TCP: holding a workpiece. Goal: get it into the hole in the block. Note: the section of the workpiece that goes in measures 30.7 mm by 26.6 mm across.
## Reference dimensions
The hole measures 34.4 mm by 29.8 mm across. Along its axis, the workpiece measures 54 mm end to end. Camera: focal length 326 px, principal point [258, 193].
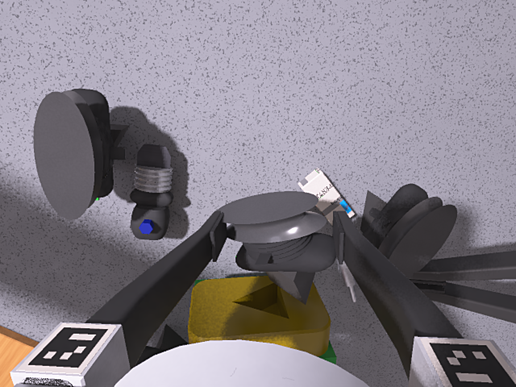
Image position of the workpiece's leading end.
[298, 282]
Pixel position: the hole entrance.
[266, 299]
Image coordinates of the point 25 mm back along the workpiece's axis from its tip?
[282, 250]
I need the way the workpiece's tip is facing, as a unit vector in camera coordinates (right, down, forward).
[0.38, 0.80, 0.46]
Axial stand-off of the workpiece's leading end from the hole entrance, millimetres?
11.7 mm
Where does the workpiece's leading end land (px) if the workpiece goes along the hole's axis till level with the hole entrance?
[297, 299]
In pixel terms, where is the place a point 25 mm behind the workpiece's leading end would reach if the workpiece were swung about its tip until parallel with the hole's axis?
[300, 243]
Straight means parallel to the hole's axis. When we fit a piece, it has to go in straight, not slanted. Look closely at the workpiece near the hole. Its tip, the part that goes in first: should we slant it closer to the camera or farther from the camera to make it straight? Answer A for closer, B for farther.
A
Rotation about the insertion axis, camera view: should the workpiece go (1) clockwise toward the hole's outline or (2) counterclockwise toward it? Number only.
2
